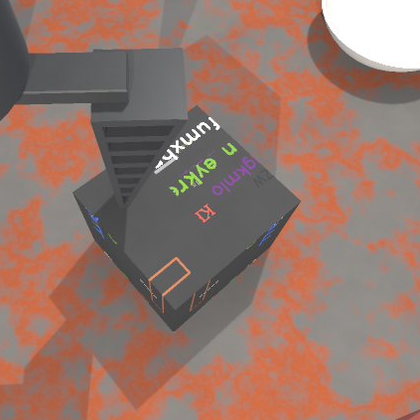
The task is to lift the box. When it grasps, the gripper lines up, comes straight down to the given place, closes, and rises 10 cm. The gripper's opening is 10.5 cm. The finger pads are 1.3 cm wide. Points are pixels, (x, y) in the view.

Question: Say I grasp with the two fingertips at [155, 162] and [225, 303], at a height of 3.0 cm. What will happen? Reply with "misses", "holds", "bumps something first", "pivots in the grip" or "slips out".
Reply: holds
